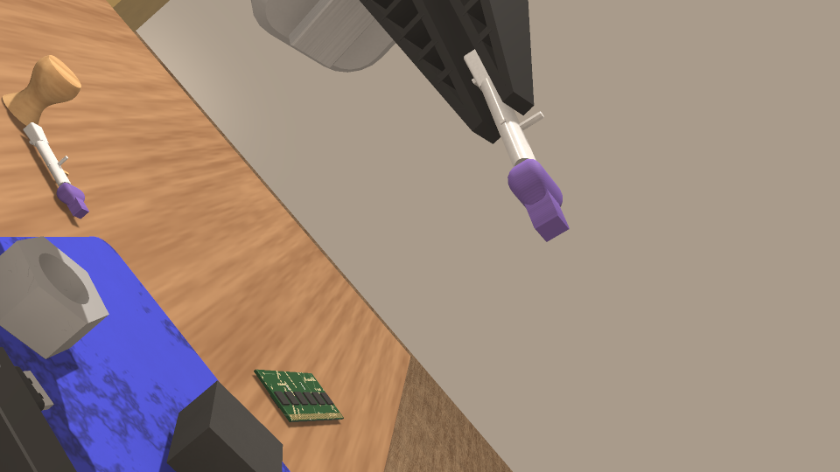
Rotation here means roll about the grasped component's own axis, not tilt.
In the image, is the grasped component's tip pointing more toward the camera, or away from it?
toward
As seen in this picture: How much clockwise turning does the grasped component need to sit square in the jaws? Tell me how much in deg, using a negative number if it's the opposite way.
-15
